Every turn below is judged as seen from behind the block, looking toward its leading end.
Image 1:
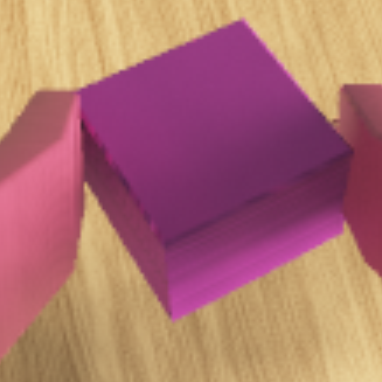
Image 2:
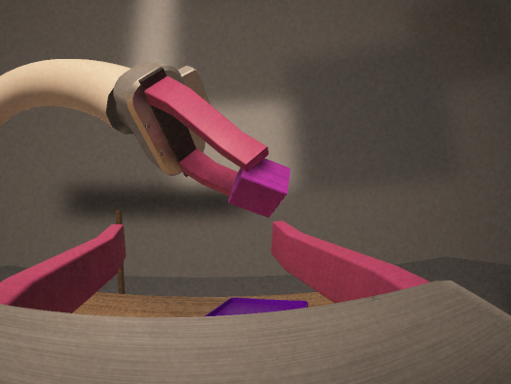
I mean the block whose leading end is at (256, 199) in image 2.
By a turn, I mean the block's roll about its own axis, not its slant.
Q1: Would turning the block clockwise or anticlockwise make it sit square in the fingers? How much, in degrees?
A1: 27 degrees clockwise
